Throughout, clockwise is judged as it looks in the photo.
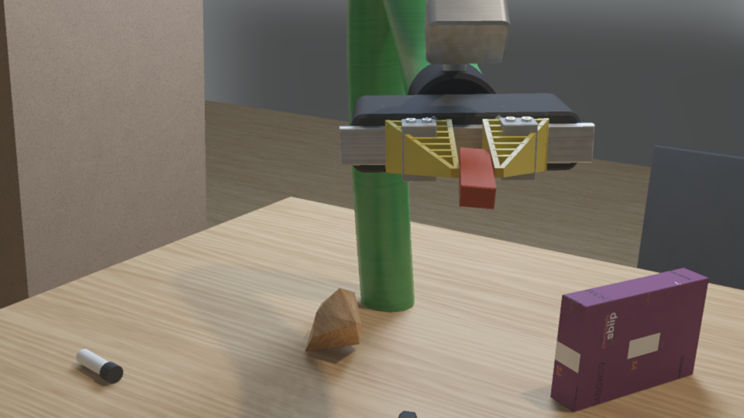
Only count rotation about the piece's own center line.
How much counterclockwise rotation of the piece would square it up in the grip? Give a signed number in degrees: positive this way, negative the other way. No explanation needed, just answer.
4
